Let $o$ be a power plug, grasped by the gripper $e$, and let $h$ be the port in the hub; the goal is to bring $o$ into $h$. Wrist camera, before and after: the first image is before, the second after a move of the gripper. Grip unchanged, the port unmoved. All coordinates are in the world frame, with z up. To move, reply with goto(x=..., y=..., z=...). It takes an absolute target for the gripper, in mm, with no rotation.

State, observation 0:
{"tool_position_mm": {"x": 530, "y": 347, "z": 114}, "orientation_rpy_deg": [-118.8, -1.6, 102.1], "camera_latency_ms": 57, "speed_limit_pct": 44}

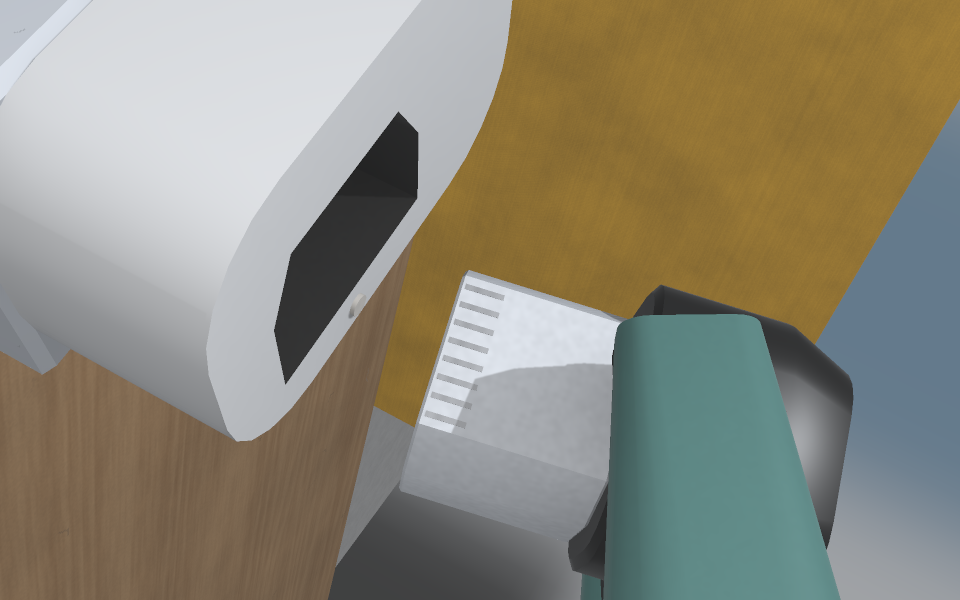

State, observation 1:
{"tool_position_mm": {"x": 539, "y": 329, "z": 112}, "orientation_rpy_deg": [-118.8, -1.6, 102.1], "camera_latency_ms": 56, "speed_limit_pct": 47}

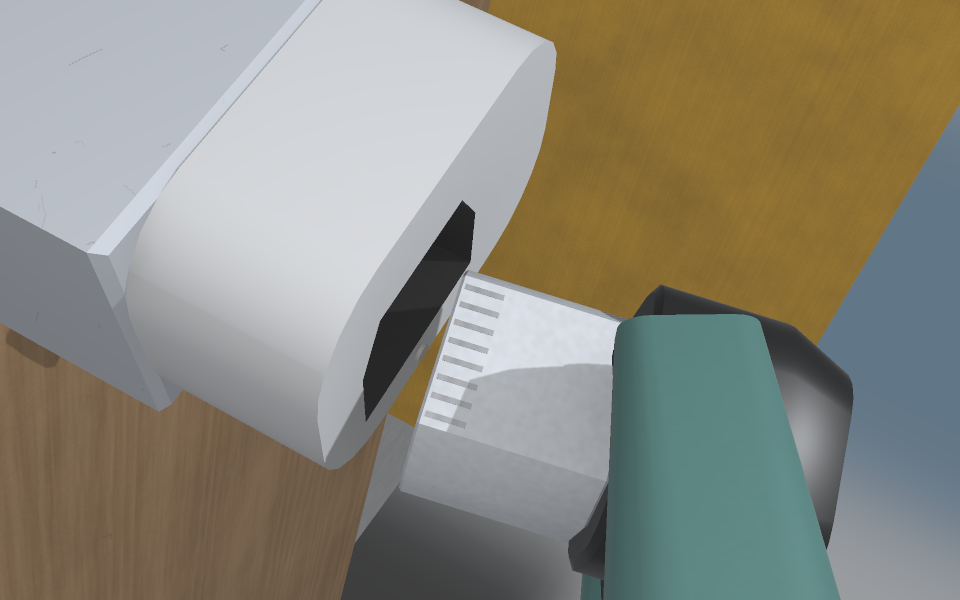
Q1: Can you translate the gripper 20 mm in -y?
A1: goto(x=539, y=309, z=112)
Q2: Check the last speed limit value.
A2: 47%
